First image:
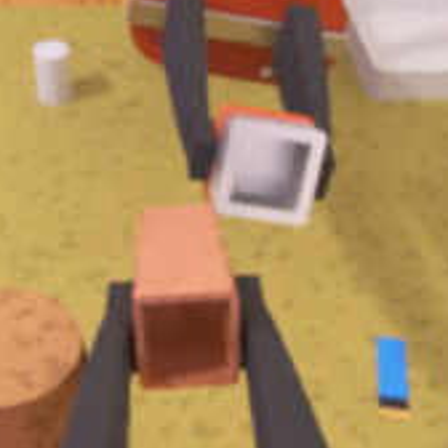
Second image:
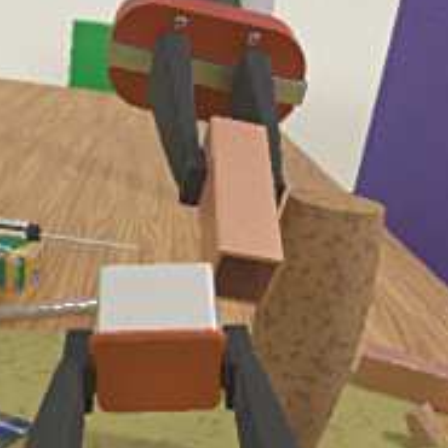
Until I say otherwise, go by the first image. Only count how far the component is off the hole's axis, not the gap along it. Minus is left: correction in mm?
27.9 mm

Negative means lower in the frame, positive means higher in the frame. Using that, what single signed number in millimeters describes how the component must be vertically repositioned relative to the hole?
+13.7 mm

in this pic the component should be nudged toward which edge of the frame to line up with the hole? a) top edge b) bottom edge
a

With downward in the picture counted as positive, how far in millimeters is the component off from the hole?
+13.7 mm

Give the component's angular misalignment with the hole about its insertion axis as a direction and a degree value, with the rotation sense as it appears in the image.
anticlockwise 13 deg

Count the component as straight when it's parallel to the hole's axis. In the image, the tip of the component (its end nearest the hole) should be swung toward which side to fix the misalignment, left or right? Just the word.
left

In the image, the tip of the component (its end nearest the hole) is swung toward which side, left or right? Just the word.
right

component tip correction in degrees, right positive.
-2
